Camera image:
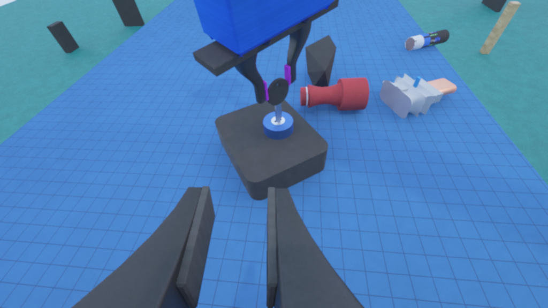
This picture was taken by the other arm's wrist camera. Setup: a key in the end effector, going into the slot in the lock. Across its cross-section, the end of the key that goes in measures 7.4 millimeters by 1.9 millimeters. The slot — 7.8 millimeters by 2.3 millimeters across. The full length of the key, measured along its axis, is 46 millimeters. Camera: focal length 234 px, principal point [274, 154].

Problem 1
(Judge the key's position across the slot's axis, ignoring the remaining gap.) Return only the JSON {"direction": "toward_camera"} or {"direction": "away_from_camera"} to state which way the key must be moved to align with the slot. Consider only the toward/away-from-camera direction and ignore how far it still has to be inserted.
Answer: {"direction": "away_from_camera"}
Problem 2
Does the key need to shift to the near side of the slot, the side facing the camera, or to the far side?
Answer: far
